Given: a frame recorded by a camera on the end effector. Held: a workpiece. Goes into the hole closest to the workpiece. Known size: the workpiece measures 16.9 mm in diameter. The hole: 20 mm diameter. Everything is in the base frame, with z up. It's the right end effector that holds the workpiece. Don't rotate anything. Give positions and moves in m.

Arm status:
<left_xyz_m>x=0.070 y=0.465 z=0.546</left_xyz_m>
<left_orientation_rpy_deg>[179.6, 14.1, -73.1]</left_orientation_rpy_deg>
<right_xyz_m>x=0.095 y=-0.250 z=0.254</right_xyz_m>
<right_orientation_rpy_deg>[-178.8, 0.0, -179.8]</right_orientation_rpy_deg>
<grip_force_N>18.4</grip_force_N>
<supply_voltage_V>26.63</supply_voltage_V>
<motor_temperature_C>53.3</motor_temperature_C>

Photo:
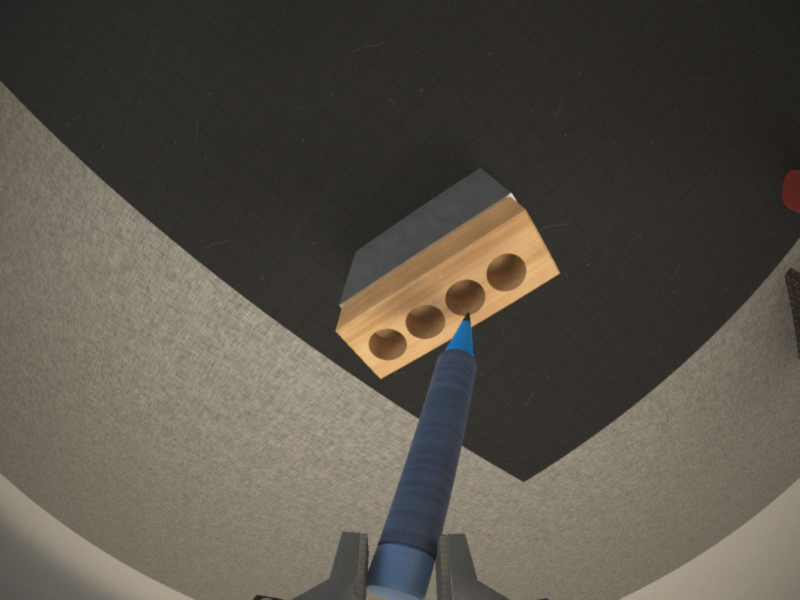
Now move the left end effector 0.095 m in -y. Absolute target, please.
x=0.070 y=0.370 z=0.546
